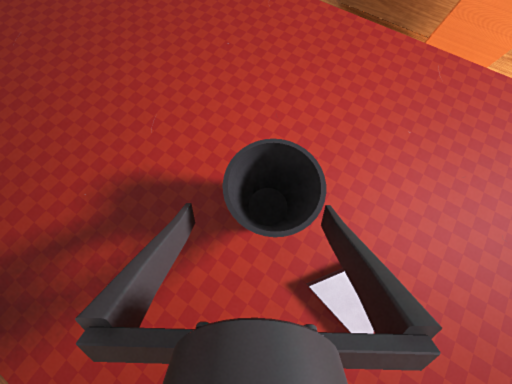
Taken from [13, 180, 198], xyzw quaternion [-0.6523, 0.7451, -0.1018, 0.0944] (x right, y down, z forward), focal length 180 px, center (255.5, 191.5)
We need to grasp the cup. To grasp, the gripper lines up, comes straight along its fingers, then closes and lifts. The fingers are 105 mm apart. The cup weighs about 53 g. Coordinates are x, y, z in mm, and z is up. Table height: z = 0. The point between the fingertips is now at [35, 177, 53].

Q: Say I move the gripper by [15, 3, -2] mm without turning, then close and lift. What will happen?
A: It's held firmly, and lifts cleanly.

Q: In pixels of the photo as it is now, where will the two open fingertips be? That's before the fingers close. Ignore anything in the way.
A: [189, 196] and [314, 198]

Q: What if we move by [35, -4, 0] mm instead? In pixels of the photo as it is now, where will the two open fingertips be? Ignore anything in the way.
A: [196, 172] and [318, 174]

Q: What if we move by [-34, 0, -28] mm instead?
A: [205, 255] and [320, 257]

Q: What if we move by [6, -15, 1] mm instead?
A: [211, 203] and [339, 205]

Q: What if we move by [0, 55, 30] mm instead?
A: [92, 217] and [255, 220]
